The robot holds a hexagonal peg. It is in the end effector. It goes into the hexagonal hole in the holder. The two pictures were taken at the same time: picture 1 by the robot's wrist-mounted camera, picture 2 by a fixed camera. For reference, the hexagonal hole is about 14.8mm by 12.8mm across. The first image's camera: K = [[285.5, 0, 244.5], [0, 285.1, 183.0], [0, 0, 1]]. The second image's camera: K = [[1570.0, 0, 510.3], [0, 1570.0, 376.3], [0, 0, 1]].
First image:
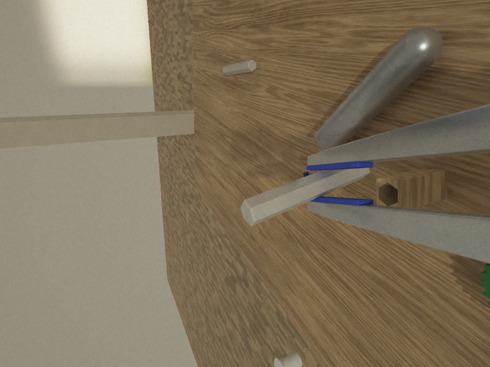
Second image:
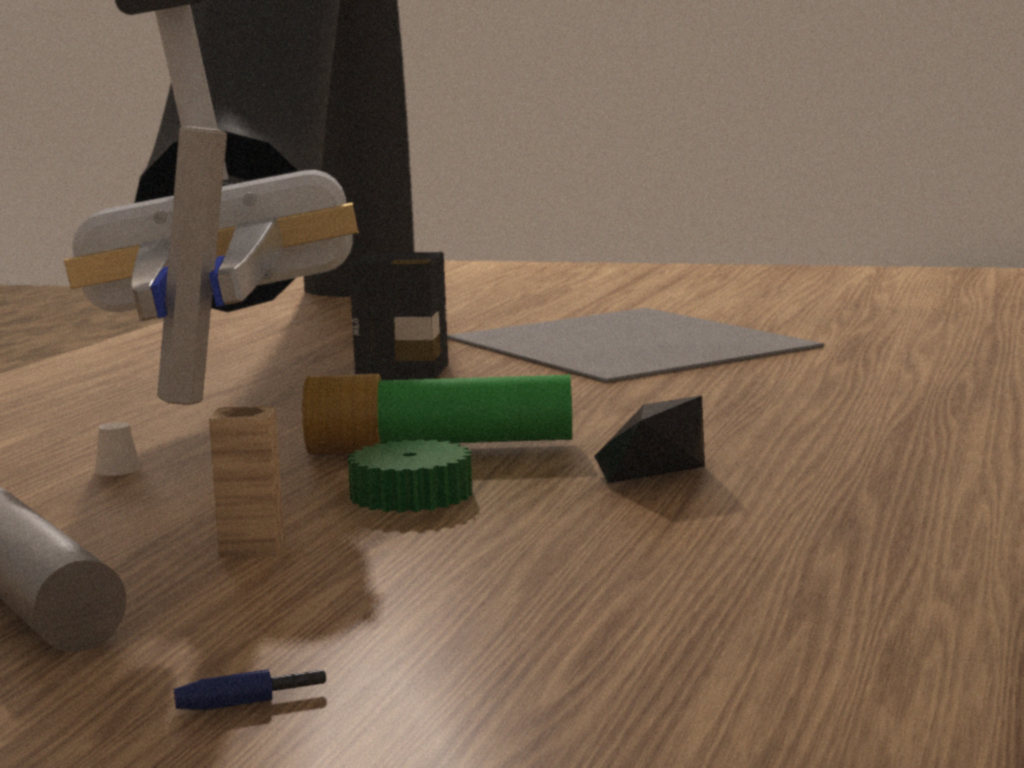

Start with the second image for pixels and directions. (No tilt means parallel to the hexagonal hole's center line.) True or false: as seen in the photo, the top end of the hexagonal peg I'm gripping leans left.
False

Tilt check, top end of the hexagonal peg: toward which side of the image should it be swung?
Left

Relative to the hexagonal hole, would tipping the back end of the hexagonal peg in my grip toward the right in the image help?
No

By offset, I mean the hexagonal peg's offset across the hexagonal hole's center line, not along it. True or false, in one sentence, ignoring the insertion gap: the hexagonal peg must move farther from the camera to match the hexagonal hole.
True, it must move farther from the camera.

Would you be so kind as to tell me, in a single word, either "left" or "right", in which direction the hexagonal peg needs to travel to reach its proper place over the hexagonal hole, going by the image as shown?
right
